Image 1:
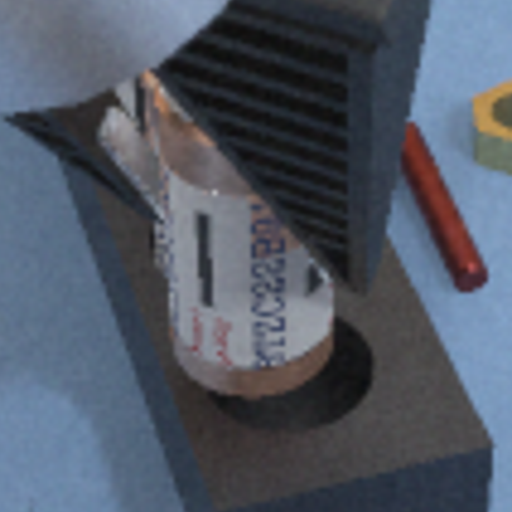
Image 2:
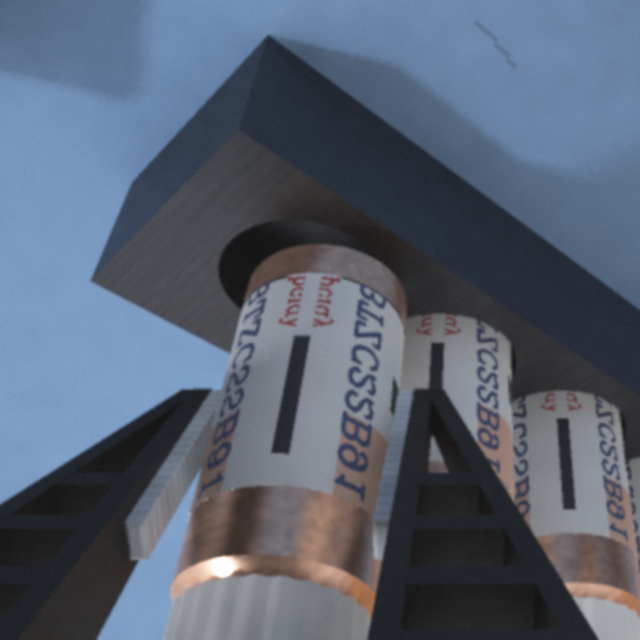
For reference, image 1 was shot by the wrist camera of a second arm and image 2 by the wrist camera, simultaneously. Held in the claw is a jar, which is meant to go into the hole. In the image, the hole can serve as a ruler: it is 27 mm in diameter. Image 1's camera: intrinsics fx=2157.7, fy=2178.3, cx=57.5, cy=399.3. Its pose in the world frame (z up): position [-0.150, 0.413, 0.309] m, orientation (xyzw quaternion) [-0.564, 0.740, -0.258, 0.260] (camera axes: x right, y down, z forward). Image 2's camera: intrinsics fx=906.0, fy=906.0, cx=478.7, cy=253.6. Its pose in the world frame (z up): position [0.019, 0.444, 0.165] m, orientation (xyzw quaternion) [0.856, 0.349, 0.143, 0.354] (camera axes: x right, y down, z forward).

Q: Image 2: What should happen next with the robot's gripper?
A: Shift the jar 0.0046 m to the left and 0.0026 m away from the viewer. Then slide it straight in.
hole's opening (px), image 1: (287, 367)
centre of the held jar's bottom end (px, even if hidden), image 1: (253, 345)
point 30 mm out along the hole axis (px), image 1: (283, 224)
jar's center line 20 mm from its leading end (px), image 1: (250, 251)
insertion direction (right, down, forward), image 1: [0.09, 0.68, 0.73]
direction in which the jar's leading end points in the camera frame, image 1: [0.09, 0.67, 0.74]
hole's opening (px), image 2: (302, 280)
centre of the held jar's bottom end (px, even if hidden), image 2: (329, 291)
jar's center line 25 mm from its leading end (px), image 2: (307, 422)
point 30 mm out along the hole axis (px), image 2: (272, 436)
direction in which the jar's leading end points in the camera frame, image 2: [0.01, -0.70, 0.71]
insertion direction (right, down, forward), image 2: [0.00, -0.71, 0.71]
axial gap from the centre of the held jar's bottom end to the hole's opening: 0.0037 m
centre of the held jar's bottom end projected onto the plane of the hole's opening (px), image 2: (332, 274)
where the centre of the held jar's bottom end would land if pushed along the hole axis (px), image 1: (253, 362)
